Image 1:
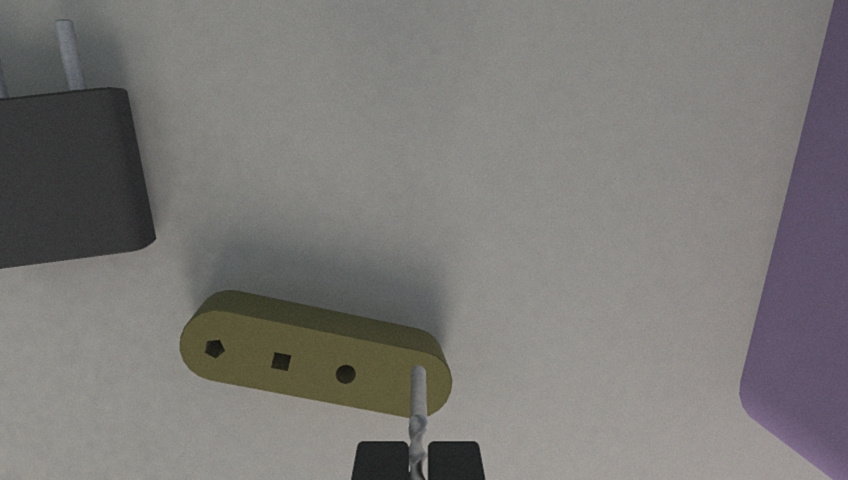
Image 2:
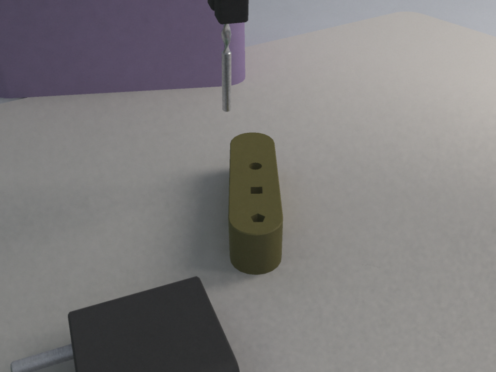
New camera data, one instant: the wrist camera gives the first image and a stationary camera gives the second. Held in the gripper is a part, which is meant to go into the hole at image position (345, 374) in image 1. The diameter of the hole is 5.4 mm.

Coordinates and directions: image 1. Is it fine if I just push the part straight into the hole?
Not yet. Swing the part's rear end 5.9° to the right, pivoting on its leading end. Shift the part 18 mm to the left and 6 mm further from the camera. Then guide it straight in.
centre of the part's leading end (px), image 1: [418, 372]
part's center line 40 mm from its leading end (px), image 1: [418, 460]
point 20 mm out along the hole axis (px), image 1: [345, 407]
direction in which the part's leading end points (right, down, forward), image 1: [0.00, -0.19, 0.98]
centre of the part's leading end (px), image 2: [226, 109]
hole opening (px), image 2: [255, 166]
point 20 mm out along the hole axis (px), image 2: [255, 122]
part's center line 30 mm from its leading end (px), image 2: [226, 41]
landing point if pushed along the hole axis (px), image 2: [228, 147]
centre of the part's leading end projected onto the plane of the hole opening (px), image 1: [411, 345]
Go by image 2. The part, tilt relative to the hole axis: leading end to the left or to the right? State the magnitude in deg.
left, 1.6°
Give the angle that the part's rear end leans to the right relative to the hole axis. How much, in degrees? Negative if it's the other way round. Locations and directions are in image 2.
1.6
